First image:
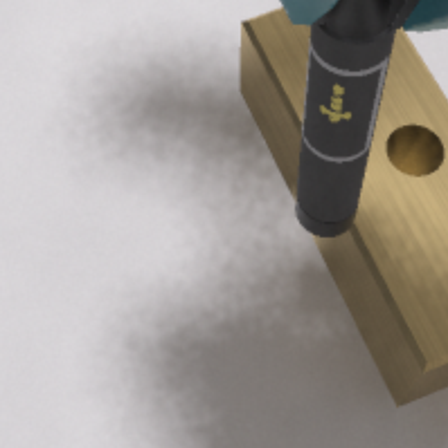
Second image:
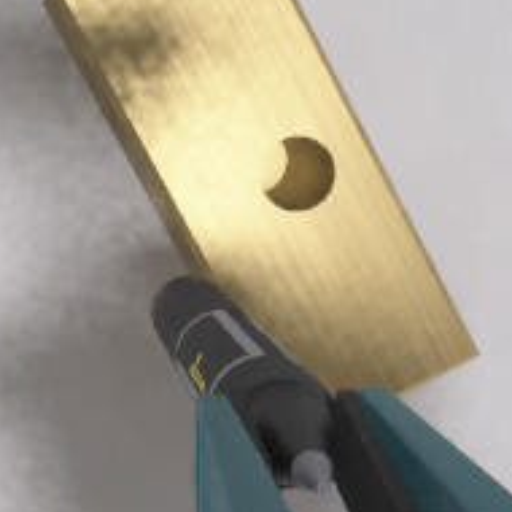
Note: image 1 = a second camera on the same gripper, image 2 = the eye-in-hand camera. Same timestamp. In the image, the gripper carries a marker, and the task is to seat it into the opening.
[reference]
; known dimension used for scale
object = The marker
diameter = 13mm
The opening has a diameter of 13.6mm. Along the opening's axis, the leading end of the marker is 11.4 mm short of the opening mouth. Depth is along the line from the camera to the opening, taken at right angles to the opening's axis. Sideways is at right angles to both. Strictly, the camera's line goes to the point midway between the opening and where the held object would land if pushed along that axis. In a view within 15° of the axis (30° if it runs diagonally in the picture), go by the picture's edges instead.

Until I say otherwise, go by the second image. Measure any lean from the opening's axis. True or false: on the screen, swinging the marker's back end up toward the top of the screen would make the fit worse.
True
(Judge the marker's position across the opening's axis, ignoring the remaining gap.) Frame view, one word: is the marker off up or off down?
down
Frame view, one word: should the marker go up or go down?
up
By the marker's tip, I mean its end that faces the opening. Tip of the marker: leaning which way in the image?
Right
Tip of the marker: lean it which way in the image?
Left
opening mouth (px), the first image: (415, 150)
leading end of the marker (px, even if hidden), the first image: (325, 211)
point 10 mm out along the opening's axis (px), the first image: (422, 131)
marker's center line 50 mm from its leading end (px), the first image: (342, 98)
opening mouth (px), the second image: (297, 174)
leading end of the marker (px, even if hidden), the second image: (188, 311)
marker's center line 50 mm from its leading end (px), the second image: (236, 374)
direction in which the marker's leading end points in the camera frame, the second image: [0.04, -0.12, 0.99]
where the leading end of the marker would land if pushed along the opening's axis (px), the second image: (179, 299)
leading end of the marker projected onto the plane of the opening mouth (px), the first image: (320, 229)
